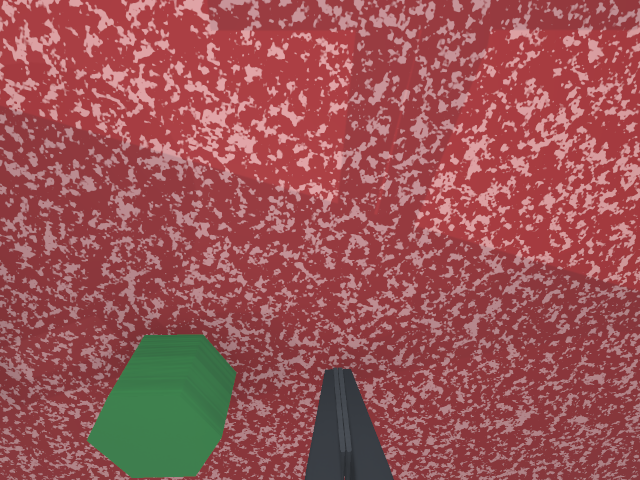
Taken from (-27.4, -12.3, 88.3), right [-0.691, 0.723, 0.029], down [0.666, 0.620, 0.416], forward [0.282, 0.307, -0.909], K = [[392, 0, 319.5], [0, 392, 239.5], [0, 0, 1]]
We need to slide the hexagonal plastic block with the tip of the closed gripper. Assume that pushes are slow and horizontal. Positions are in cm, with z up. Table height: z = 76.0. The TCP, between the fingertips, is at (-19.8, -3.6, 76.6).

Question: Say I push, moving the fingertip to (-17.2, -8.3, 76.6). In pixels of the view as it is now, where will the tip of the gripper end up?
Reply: (200, 358)

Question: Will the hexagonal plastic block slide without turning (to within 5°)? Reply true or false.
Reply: false

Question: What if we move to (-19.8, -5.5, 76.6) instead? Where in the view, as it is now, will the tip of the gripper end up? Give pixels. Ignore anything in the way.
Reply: (302, 355)

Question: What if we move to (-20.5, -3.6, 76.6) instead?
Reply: (349, 371)
